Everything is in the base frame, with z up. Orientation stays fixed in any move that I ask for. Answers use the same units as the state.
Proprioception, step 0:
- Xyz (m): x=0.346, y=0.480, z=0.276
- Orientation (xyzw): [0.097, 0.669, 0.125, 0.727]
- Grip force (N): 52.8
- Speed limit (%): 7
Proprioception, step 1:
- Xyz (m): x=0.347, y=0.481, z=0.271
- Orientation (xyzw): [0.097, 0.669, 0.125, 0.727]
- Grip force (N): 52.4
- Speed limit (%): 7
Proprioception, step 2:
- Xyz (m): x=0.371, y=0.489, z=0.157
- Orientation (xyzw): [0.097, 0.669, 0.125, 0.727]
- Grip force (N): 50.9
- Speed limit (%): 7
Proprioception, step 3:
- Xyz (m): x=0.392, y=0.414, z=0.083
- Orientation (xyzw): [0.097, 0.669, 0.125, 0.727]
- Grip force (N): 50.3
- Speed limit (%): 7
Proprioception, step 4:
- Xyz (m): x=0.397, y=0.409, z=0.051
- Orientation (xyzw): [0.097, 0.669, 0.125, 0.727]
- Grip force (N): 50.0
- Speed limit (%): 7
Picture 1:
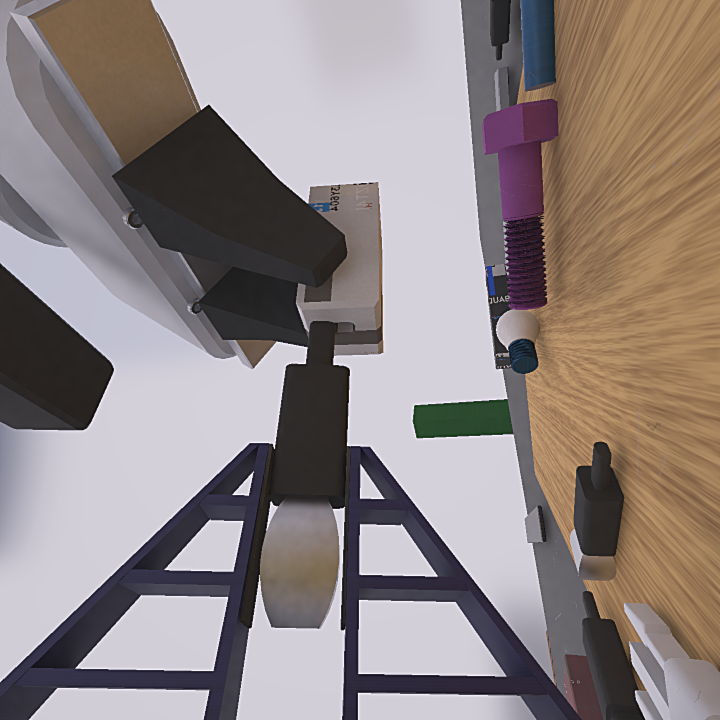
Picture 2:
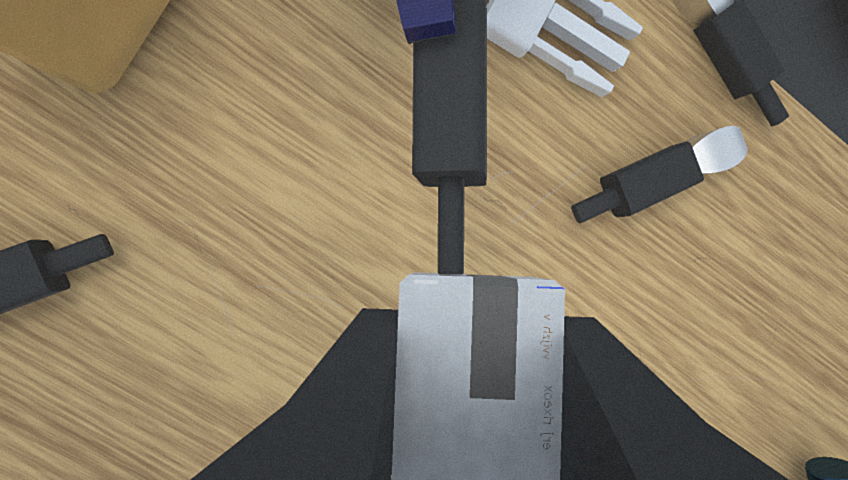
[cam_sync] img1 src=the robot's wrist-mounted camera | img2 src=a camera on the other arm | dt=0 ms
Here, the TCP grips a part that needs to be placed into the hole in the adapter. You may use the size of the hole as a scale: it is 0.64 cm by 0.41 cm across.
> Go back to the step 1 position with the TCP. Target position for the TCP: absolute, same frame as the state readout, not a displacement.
x=0.347, y=0.481, z=0.271
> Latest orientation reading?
[0.097, 0.669, 0.125, 0.727]
